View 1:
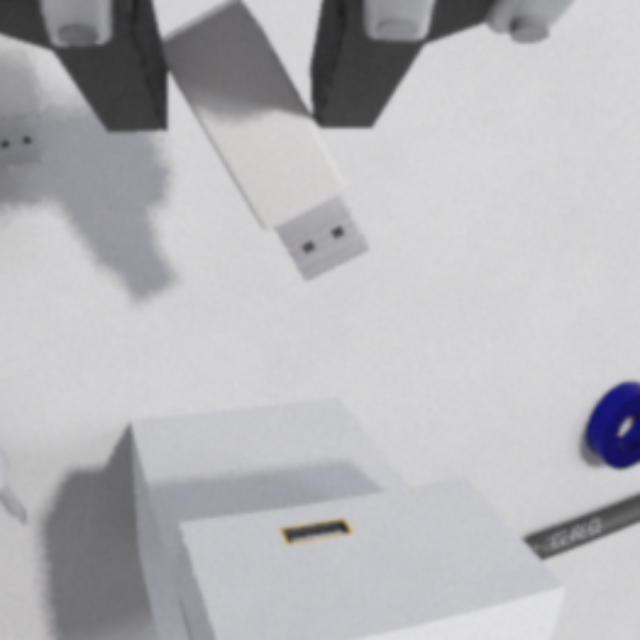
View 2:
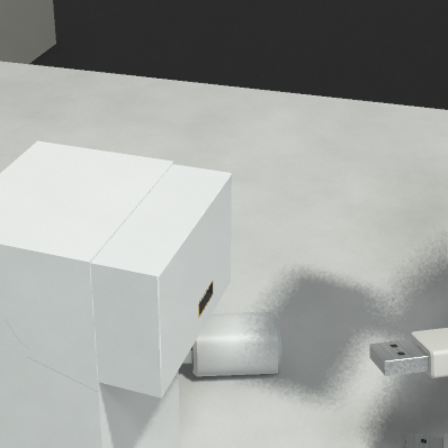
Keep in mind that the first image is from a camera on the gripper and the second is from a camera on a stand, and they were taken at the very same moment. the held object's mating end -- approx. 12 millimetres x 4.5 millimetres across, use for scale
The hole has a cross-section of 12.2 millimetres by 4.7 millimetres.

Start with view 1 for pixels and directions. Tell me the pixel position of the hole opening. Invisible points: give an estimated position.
(316, 531)
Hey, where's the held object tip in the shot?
(336, 261)
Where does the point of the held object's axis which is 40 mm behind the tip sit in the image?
(217, 51)
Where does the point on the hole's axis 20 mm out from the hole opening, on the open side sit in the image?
(322, 438)
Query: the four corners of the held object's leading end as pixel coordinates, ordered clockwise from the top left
(302, 271), (366, 239), (371, 250), (305, 283)
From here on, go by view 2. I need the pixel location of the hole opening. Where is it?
(205, 298)
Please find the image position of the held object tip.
(377, 359)
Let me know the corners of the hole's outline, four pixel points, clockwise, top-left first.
(212, 281), (212, 294), (198, 316), (198, 303)
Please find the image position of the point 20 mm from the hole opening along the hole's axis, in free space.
(273, 312)
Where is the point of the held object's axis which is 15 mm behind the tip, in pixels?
(431, 353)
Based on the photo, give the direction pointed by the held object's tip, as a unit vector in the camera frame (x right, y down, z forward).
[-0.99, 0.11, -0.04]
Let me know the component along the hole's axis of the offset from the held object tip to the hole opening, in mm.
49.9 mm
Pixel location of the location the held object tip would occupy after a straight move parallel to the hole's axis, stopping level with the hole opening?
(202, 321)
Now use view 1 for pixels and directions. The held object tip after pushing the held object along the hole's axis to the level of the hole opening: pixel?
(323, 511)
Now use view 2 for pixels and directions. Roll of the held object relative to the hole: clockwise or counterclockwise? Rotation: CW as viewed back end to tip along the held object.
Clockwise
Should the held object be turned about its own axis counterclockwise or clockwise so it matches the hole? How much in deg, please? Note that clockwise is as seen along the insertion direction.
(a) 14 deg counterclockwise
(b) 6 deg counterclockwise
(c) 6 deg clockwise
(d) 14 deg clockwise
a
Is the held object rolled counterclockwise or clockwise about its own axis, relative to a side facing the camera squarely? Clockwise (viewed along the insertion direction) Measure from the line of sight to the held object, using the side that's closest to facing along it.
Counterclockwise
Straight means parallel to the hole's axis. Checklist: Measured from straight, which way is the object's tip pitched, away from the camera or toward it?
The tip is pitched 24° toward the camera.
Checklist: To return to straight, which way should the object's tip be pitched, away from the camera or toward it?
The tip should be pitched 24° away from the camera.
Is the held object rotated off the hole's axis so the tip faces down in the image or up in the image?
Down
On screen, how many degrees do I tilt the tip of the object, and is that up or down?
18°, up
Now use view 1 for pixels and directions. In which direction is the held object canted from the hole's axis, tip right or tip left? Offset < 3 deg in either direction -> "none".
Right
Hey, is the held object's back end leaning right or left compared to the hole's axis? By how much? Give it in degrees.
Left, 27 deg
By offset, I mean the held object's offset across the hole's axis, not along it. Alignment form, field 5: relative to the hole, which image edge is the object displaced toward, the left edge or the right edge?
Right edge
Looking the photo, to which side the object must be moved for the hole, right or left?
Left
